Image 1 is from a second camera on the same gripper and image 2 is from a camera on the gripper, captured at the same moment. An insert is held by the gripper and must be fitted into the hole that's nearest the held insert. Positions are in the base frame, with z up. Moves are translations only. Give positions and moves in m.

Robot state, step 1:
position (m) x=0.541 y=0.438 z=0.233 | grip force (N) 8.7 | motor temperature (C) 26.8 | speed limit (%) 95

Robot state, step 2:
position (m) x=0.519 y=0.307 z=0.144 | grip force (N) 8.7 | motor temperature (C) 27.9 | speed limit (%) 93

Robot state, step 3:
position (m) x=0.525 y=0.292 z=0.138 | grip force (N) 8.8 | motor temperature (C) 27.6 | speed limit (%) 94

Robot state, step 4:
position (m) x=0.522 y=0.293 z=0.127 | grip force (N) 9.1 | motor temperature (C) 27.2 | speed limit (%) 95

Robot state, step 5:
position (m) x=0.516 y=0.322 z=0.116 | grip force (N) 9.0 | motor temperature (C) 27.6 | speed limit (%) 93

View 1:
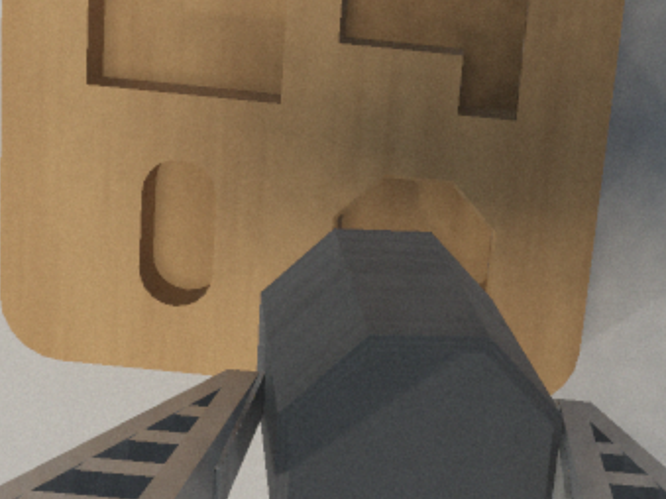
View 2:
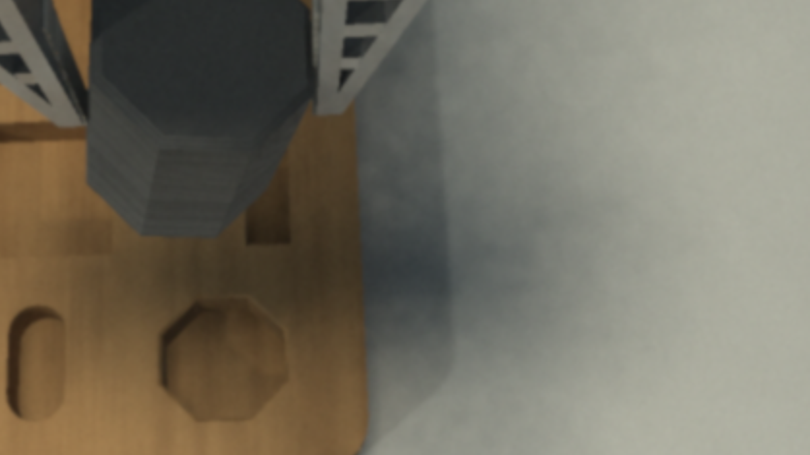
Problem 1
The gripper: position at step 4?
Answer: x=0.522 y=0.293 z=0.127
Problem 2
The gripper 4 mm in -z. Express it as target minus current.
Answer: x=0.000 y=0.000 z=-0.004
